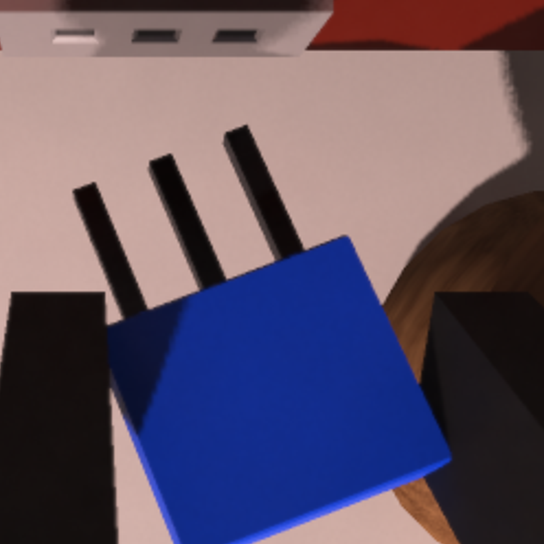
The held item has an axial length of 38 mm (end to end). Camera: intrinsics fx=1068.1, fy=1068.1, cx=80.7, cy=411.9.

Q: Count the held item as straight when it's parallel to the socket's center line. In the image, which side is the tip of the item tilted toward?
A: Left
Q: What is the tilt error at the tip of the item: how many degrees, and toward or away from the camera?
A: 16° away from the camera
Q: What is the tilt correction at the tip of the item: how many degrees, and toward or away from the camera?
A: 16° toward the camera
